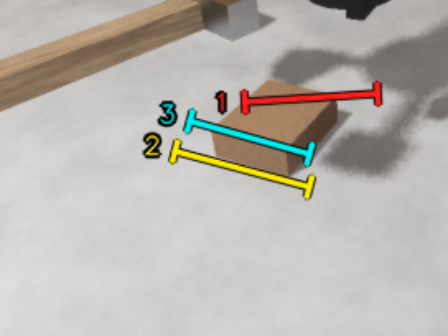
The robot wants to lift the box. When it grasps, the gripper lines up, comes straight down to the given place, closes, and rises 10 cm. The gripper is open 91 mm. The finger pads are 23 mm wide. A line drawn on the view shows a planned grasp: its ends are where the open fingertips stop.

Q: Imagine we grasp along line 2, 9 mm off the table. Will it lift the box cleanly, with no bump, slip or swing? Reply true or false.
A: false
